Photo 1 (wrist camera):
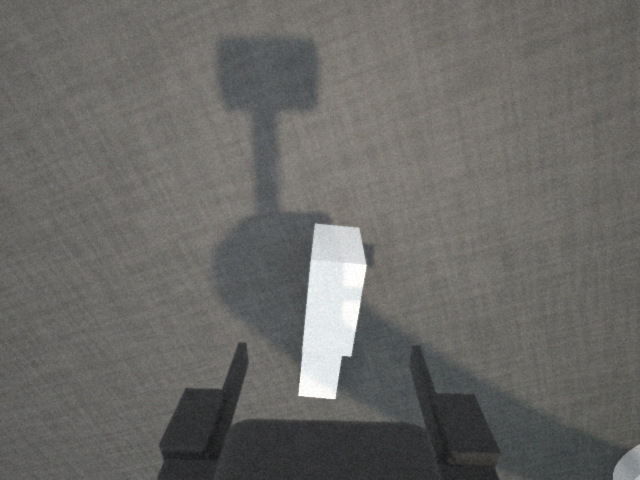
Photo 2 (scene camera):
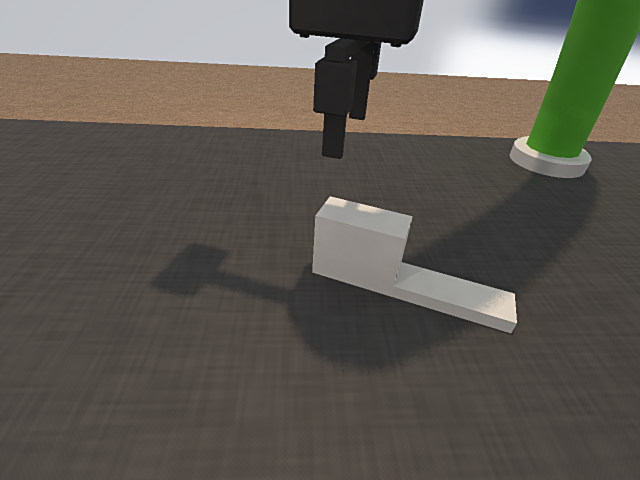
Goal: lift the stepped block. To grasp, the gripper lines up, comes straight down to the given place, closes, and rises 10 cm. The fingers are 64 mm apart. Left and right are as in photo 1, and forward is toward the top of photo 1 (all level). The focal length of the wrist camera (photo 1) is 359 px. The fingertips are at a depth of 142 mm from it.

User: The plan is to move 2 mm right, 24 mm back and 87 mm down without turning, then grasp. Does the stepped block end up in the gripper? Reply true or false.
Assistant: true

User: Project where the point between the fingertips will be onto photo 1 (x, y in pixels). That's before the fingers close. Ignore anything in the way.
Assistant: (331, 288)

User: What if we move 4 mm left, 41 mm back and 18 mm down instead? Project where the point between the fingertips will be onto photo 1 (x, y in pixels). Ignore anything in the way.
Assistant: (319, 394)

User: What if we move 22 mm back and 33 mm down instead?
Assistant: (328, 342)

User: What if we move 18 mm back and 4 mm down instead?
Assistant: (328, 379)
